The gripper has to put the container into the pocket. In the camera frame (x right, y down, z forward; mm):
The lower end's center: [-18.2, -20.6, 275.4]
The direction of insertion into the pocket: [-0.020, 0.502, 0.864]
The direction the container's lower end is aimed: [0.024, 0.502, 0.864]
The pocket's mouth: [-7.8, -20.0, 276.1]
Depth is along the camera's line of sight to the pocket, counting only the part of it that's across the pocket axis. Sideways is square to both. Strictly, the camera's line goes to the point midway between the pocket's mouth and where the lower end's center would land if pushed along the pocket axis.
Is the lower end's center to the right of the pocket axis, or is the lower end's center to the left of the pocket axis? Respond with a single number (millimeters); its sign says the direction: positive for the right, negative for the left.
-10
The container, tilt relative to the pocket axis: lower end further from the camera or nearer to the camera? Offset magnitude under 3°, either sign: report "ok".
ok
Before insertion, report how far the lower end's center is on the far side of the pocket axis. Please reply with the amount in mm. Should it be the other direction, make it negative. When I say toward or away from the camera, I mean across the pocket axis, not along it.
1
